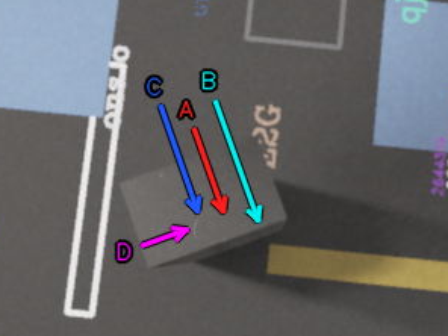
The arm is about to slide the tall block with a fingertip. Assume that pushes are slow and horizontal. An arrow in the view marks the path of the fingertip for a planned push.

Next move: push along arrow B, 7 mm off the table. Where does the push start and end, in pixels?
From (215, 101) to (258, 220)

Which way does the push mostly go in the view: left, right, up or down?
down

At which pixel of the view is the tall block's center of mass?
(217, 212)

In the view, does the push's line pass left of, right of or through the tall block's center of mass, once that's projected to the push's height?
Right of it

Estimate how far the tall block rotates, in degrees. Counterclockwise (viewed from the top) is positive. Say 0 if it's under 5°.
-35
